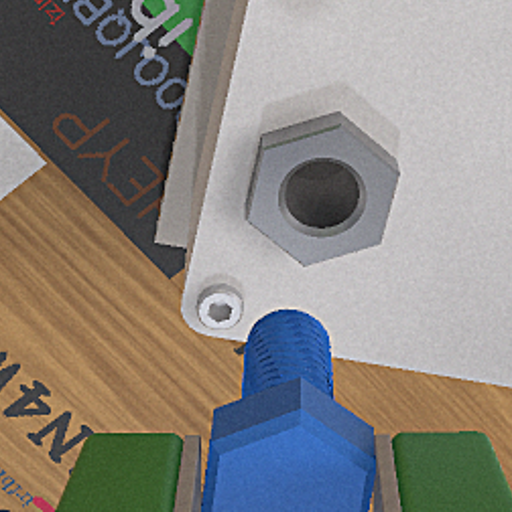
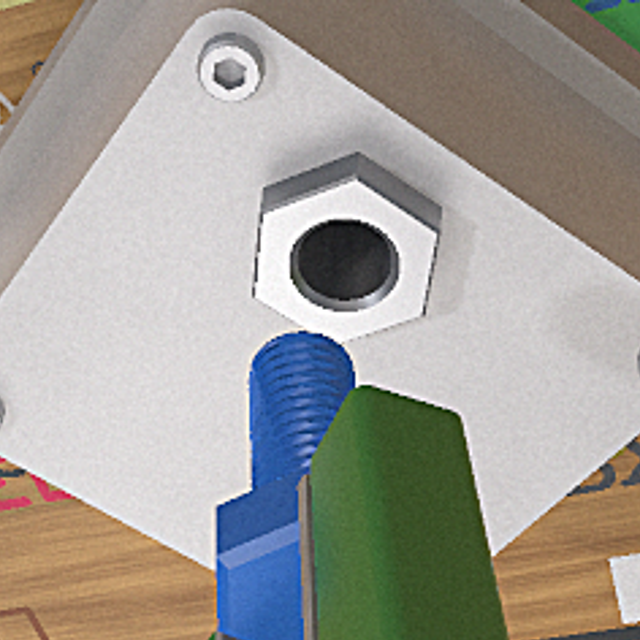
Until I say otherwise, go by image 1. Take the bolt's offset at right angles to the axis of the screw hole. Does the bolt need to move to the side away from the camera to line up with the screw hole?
No
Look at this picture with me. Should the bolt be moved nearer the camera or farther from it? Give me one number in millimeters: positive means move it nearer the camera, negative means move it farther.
+5 mm
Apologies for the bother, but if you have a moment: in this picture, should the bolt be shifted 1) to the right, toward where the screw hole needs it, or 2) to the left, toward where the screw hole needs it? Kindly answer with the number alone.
1
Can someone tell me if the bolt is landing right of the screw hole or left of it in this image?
It's landing left of it.
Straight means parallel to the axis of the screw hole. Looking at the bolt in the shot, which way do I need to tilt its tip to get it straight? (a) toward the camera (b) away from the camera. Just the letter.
a
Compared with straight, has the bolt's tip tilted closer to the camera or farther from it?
Farther from the camera.
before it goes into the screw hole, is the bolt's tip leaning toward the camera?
no
